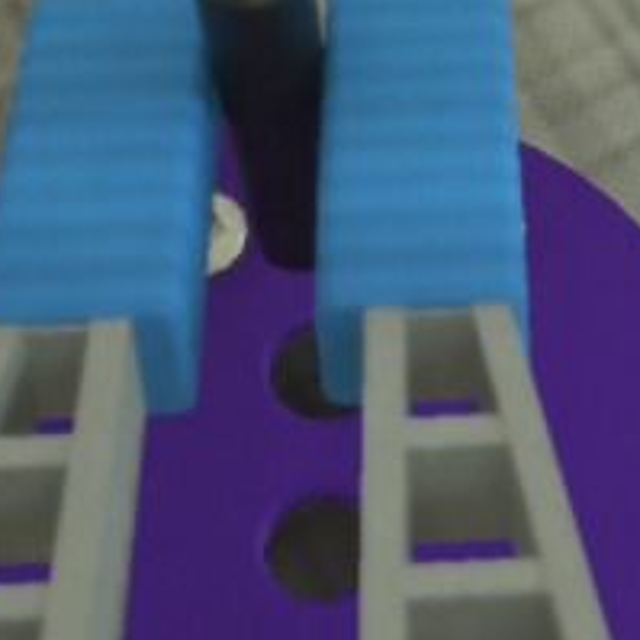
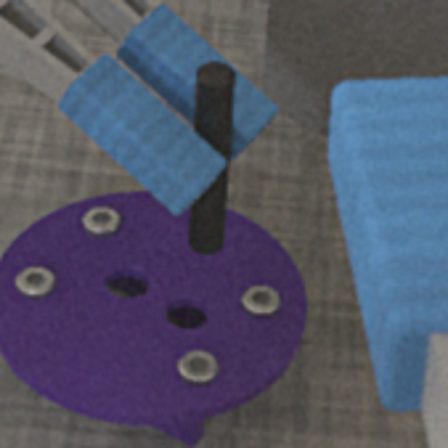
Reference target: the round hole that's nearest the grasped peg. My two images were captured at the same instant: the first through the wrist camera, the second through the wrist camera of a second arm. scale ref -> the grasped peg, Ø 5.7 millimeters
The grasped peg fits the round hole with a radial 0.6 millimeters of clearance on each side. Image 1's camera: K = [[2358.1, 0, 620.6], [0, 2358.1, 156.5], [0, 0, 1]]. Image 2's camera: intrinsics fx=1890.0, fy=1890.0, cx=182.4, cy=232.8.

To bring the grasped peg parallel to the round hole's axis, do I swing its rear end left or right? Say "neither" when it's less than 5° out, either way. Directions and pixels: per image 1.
neither

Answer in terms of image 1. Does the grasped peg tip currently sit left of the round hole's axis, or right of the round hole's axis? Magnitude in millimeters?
Right, 1 mm

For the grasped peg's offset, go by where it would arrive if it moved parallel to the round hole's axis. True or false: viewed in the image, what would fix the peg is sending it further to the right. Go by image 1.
False

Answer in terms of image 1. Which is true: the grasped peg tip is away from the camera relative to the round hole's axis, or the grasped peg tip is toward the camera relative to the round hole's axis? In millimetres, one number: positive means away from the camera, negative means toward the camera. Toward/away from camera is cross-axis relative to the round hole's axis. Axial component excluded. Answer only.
3

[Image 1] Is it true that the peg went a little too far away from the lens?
Yes
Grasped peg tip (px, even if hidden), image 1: [303, 232]
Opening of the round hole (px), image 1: [322, 366]
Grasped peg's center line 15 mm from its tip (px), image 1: [281, 125]
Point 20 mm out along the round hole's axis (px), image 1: [295, 252]
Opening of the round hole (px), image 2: [187, 311]
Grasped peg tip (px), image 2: [205, 245]
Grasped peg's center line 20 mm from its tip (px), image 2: [211, 147]
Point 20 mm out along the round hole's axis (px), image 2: [192, 220]
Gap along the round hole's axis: 16 mm
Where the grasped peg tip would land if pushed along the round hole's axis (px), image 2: [201, 318]
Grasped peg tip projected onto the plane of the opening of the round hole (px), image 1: [323, 326]

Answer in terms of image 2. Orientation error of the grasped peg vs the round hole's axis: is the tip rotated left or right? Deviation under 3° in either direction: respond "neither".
neither
